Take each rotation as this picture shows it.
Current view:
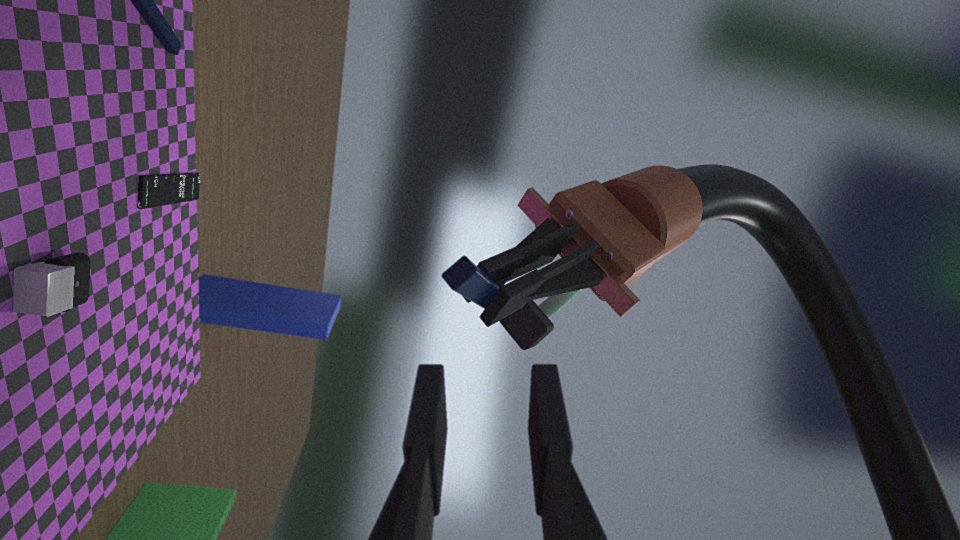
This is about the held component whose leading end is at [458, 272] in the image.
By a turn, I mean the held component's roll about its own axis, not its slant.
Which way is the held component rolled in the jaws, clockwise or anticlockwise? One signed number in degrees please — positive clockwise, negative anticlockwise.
0
